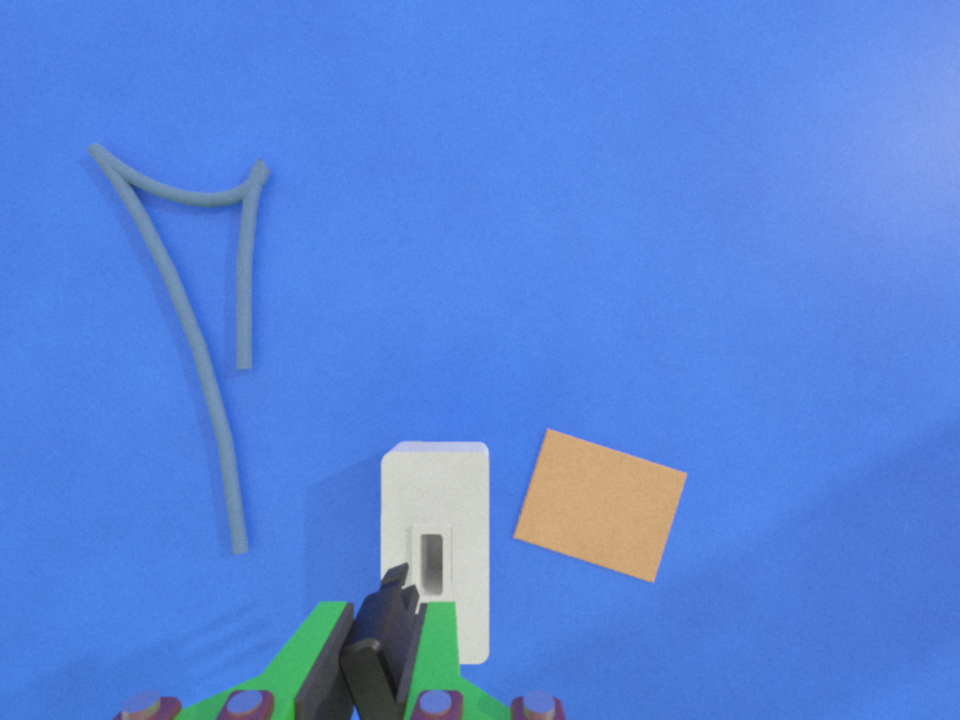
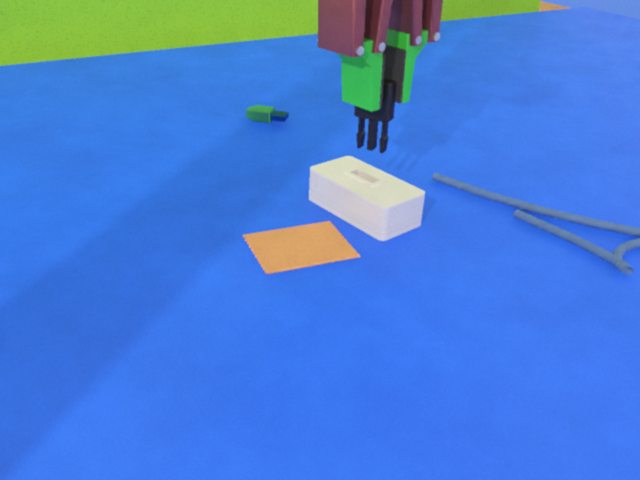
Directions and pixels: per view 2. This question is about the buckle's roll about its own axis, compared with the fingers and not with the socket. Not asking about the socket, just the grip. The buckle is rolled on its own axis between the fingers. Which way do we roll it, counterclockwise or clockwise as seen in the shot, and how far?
Clockwise, 21°
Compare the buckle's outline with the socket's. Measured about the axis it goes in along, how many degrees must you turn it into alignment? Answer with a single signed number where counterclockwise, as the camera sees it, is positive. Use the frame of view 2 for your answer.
-21 degrees
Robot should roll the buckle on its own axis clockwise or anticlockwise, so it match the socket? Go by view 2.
clockwise
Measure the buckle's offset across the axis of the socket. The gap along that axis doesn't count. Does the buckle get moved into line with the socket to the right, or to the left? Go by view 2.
left
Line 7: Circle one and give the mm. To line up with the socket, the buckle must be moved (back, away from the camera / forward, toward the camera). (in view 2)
Forward, toward the camera, 4.5 mm
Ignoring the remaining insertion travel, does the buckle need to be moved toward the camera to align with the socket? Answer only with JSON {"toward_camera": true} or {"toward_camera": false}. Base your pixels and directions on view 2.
{"toward_camera": true}
